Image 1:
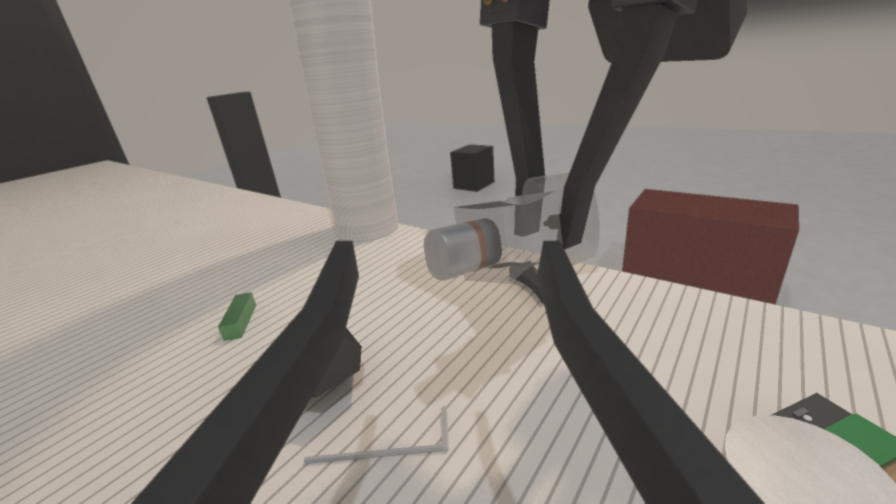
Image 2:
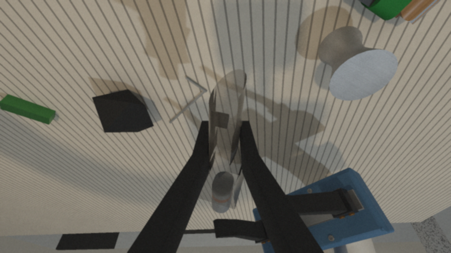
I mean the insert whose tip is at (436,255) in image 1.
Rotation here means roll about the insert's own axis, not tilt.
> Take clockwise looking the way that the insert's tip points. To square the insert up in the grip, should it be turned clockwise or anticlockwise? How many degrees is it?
anticlockwise, 16.6°

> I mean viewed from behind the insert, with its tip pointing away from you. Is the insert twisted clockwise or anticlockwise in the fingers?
clockwise

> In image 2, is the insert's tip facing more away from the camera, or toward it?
away

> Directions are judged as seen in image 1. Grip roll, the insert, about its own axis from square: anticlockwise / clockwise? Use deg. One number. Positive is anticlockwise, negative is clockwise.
16.6
